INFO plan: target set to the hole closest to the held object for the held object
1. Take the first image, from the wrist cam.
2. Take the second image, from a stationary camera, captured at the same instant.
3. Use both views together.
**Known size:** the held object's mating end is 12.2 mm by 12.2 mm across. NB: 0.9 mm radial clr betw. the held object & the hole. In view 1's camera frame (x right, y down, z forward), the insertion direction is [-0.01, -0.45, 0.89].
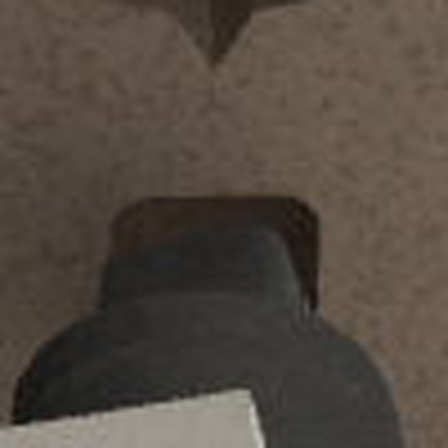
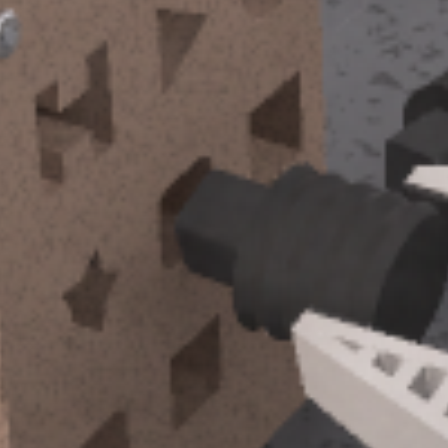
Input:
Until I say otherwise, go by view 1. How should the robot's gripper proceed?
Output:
Roll the held object 17.0° clockwise, as seen from its tail end. Then push it straight in.
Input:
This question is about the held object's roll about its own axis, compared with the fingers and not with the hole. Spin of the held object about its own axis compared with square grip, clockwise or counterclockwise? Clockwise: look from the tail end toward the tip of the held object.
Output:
Counterclockwise
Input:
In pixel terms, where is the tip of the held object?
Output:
(210,300)
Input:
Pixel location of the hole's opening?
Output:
(215,277)
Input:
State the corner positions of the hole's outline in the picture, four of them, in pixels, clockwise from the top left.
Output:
(107,198), (322,193), (314,349), (116,354)
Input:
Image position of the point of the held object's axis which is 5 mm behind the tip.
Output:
(209,352)
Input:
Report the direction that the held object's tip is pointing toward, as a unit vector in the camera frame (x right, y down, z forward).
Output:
[0.02, -0.47, 0.88]
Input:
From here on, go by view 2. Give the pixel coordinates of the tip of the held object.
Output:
(200,219)
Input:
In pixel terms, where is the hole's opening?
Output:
(186,212)
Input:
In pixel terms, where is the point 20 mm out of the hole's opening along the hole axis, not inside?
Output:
(305,251)
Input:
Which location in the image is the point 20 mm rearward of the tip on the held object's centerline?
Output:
(321,261)
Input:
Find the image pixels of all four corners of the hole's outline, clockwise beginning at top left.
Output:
(157,195), (211,148), (215,228), (162,277)
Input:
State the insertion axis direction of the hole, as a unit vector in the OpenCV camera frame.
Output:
[-0.83, -0.22, 0.51]
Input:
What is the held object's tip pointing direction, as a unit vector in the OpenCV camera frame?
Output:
[-0.84, -0.24, 0.48]
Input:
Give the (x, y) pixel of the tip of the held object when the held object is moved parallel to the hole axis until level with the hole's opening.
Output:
(187,214)
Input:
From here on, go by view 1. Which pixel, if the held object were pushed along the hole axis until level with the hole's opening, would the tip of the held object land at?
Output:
(209,277)
